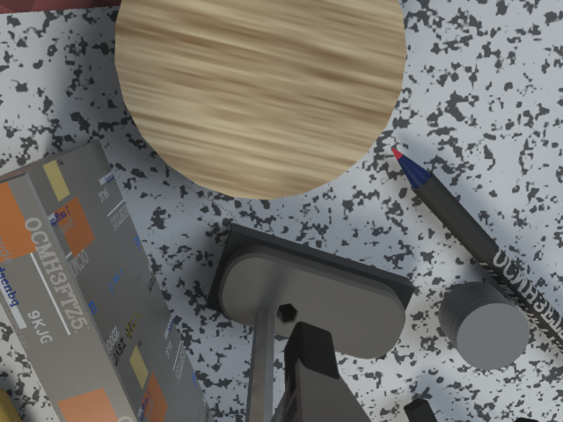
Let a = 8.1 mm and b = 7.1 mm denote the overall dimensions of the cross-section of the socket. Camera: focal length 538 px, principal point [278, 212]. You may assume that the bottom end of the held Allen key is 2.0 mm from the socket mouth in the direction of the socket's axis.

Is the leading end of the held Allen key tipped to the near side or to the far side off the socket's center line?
Near side
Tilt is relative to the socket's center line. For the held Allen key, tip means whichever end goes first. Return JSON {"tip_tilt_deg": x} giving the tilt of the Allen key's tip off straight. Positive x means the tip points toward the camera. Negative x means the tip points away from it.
{"tip_tilt_deg": 2}
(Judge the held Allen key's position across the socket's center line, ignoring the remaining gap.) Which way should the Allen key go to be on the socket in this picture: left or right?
right
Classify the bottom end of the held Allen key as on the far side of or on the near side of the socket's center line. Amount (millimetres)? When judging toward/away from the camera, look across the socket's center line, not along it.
1 mm to the near side
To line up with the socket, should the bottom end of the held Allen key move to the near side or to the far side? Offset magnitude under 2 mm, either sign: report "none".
none
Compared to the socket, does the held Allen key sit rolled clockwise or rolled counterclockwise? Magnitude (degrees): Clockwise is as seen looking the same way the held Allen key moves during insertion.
3° clockwise
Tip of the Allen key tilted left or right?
Right
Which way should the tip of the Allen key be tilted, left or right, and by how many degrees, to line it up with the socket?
Left, 3 degrees
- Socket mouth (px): [286, 313]
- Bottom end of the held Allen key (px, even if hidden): [264, 316]
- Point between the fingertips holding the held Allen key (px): [273, 414]
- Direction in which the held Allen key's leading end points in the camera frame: [0.00, -0.29, 0.96]
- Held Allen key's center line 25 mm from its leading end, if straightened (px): [266, 350]
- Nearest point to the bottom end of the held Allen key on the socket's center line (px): [286, 316]
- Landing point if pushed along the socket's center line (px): [264, 313]
